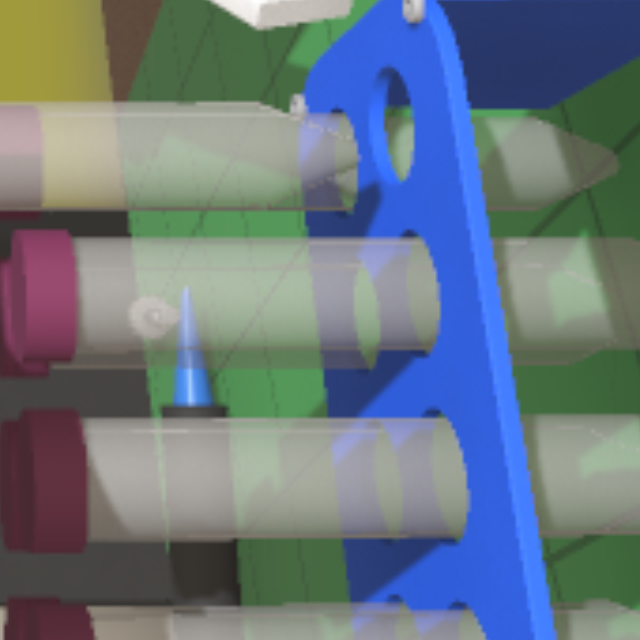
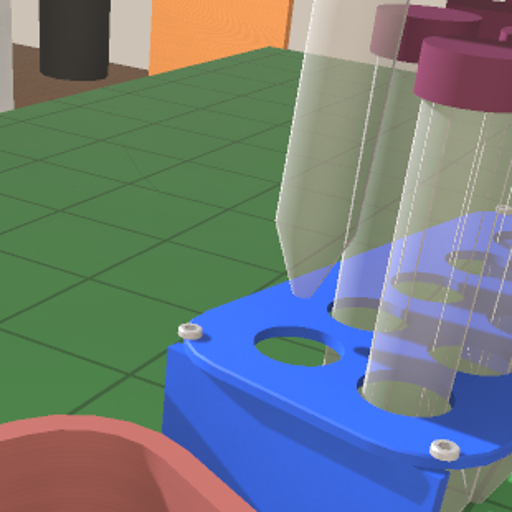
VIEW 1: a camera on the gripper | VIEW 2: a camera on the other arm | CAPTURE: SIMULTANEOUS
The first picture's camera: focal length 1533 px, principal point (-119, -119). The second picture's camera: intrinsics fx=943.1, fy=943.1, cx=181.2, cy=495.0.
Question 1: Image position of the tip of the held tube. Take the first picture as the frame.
(354, 154)
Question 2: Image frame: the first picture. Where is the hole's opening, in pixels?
(390, 126)
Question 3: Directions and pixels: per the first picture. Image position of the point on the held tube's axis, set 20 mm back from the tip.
(204, 155)
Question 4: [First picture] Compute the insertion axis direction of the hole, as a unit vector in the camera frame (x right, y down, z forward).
[1.00, 0.01, 0.04]
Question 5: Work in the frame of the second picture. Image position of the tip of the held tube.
(302, 294)
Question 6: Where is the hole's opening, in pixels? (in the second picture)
(298, 345)
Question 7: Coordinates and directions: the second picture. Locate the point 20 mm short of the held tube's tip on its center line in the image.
(324, 184)
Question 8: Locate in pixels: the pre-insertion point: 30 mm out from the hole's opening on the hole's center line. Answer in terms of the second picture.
(325, 175)
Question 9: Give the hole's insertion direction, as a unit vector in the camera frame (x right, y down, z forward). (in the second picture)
[-0.07, 0.82, 0.57]
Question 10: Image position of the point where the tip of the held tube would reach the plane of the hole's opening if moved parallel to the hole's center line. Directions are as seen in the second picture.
(296, 330)
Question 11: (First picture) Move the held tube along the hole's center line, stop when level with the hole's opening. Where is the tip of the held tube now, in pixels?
(406, 154)
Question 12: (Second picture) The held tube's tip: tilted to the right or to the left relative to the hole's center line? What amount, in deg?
3° left
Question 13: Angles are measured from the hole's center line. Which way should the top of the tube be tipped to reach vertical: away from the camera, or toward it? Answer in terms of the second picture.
away
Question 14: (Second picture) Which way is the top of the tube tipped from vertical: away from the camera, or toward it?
toward
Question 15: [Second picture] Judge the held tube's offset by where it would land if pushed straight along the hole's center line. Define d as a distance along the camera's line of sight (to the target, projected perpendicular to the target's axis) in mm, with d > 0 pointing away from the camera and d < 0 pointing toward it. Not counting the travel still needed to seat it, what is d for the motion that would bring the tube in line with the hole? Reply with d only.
-6
